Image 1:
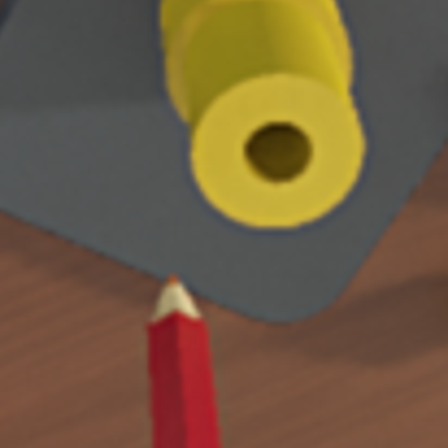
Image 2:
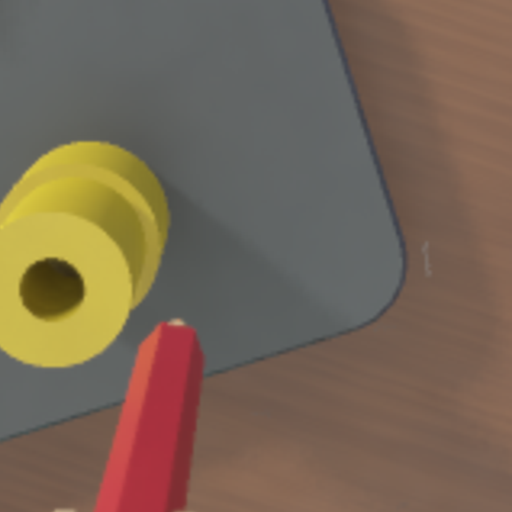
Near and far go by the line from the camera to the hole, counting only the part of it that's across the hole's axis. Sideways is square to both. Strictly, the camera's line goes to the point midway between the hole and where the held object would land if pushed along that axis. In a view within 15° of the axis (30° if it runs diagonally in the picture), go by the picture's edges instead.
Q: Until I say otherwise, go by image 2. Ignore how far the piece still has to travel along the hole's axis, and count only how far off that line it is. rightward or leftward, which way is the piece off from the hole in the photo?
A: rightward
